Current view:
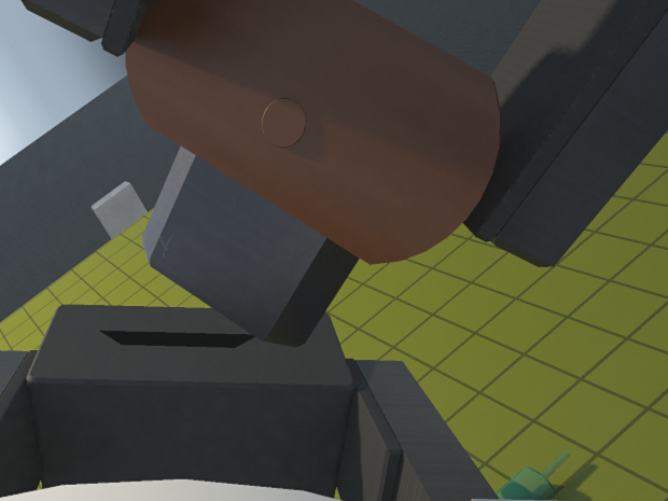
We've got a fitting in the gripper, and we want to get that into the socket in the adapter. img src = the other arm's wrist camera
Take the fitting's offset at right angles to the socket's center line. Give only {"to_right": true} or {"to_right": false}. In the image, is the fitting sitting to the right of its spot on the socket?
{"to_right": true}
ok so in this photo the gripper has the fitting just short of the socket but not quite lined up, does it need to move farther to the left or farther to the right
farther to the left
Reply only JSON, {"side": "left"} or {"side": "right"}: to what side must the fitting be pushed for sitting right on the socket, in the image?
{"side": "left"}
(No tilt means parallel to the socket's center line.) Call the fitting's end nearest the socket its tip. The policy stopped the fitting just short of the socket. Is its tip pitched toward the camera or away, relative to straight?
Its tip is pitched away from the camera.
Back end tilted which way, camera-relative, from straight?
Toward the camera.
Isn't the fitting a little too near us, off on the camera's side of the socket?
Yes
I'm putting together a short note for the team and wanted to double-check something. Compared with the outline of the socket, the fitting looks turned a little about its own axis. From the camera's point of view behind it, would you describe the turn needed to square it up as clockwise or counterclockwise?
Counterclockwise
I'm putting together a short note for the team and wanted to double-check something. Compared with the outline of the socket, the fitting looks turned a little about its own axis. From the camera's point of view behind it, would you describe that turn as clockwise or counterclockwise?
Clockwise
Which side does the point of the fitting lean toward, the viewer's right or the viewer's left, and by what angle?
The viewer's left, 23°
